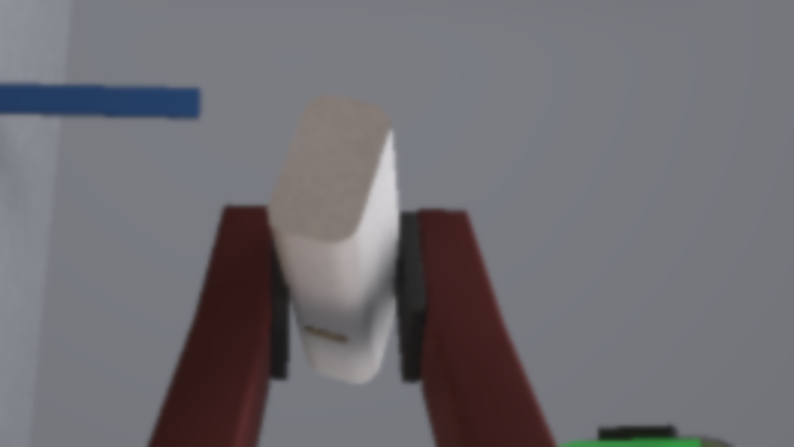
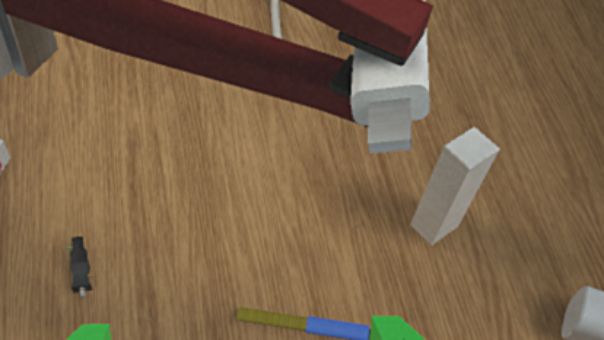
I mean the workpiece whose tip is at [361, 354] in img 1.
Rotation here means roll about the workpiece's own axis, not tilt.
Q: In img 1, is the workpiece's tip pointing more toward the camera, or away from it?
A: away
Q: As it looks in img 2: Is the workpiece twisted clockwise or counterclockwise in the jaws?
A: counterclockwise
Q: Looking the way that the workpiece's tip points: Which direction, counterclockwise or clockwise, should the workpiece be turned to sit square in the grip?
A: counterclockwise
